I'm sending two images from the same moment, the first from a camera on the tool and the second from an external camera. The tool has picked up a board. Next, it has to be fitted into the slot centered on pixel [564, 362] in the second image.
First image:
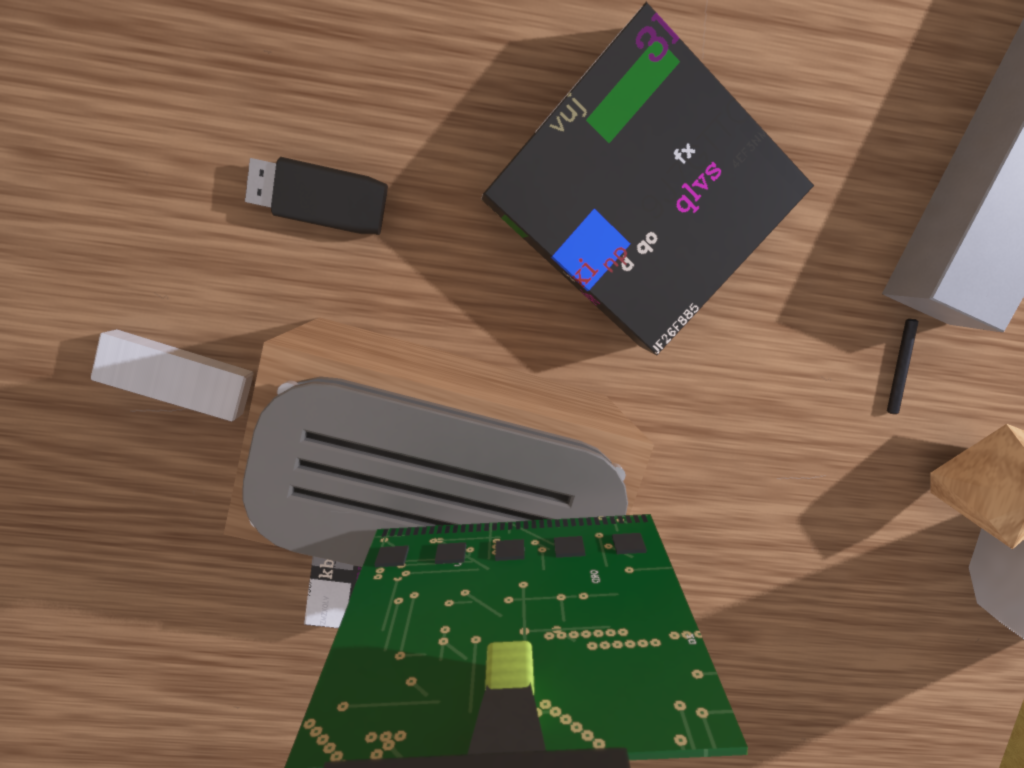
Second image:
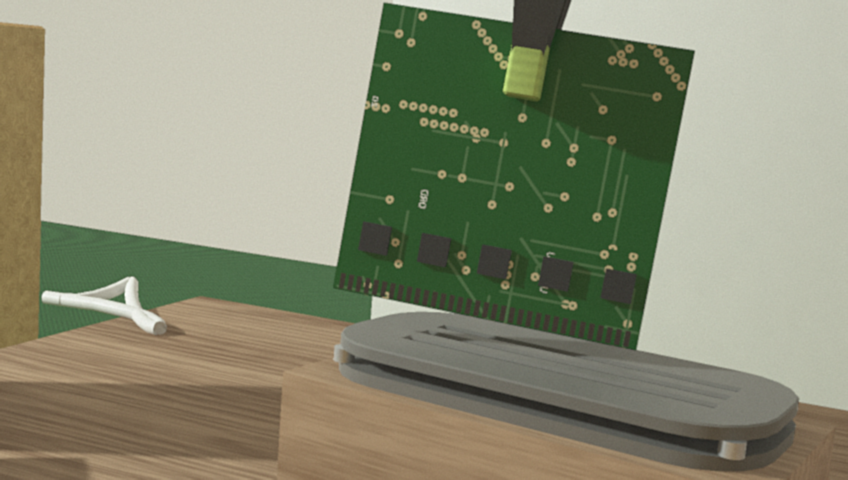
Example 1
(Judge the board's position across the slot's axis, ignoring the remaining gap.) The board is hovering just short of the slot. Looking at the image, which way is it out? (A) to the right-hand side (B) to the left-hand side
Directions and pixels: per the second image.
B
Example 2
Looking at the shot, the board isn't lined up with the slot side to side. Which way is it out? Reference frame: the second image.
Left
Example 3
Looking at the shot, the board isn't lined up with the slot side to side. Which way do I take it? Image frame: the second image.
Right
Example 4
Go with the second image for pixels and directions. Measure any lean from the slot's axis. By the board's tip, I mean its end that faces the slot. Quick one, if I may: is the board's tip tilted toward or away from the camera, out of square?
Toward
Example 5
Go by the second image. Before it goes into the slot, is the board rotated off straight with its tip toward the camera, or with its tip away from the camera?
It's rotated with its tip toward the camera.
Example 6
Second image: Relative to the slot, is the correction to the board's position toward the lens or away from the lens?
Toward the lens
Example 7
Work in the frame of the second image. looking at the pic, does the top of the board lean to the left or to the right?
right
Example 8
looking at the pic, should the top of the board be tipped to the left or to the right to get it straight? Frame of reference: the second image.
left
